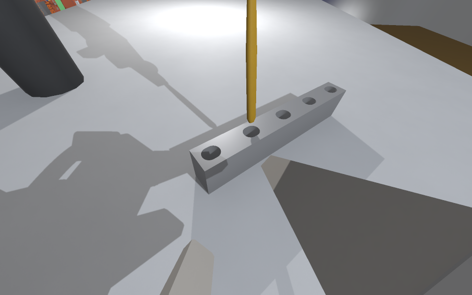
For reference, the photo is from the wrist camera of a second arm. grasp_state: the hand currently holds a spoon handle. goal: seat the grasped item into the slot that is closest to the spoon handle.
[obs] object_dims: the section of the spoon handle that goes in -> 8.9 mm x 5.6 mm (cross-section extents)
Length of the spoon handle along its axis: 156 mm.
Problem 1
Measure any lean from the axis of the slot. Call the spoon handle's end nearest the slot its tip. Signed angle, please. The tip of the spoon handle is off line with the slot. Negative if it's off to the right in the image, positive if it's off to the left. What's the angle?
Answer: -7.6°

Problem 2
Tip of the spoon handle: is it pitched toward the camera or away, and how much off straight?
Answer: Toward, 11.2°

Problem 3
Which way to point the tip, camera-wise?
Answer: Away from the camera.

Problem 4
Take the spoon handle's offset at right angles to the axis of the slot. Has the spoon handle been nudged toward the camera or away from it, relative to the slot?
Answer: Away from it

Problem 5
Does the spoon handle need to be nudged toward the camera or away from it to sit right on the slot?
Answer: Toward it

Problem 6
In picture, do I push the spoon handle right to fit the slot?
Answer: Yes

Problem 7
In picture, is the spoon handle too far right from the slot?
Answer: No
